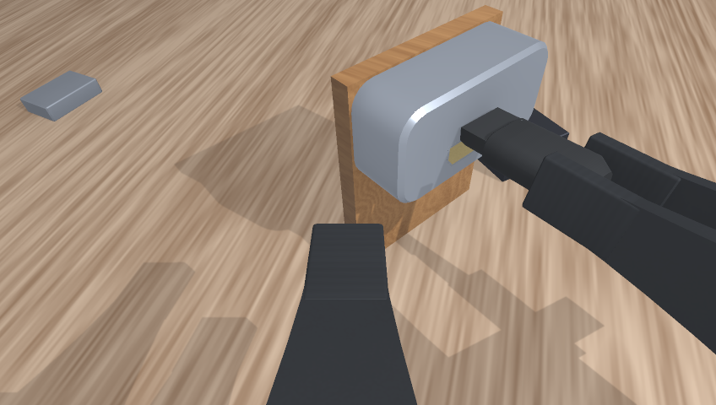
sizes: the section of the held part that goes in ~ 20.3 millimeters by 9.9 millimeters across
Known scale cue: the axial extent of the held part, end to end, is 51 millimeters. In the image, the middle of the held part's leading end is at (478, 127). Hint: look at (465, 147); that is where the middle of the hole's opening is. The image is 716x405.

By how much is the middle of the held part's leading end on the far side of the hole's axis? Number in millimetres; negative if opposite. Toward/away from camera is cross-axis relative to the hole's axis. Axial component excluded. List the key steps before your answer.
Leading end at (478, 127), hole at (465, 147)
Gap along the axis ≈ 1.6 mm
Pushed straight in, it lands at (475, 125)
Its miss has a component of 3.6 px nearer to the camera
Scale that way ≈ 1.13 px/mm
Offset = 3.6 / 1.13 = 3.2 mm
So: -3.2
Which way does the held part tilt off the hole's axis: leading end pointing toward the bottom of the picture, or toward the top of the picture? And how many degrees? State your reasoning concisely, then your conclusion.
Leading end at (478, 127)
20 mm back along its center line: (519, 149)
If it were straight, that would be at (520, 151)
The difference has a component of 0.9 px toward the top of the picture
At about 2.8 px/mm, that's 0.9 / 2.8 = 0.3 mm
Its back end leans asin(0.3 / 20) = 1° that way, so its leading end points toward the bottom of the picture
So: Down, 1°
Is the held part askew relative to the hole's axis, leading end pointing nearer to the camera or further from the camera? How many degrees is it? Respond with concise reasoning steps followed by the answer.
If it were straight, the held part would be seen about 63° from end-on
It's seen about 58° from end-on
Its back end leans 63 - 58 = 5° nearer to the camera, so its leading end points further from the camera
So: Further, 5°
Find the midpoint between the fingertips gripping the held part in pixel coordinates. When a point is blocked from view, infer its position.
(561, 167)
